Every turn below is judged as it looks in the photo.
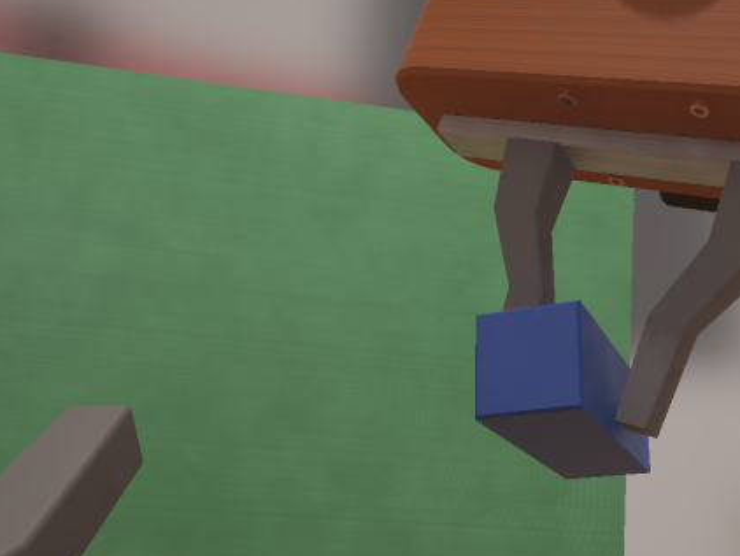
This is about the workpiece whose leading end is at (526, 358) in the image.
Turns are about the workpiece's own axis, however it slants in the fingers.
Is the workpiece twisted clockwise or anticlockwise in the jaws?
Anticlockwise
